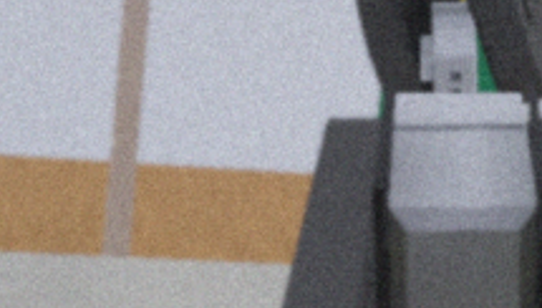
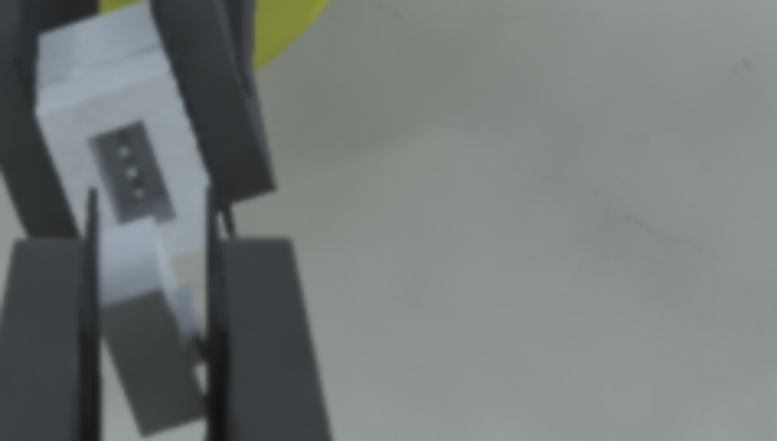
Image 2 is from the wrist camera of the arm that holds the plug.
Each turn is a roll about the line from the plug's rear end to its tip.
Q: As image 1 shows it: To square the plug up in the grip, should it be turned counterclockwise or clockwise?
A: Counterclockwise

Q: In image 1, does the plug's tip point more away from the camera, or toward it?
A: Toward

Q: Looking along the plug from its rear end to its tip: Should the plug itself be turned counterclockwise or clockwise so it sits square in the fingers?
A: Clockwise

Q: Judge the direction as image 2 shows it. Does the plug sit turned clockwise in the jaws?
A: No
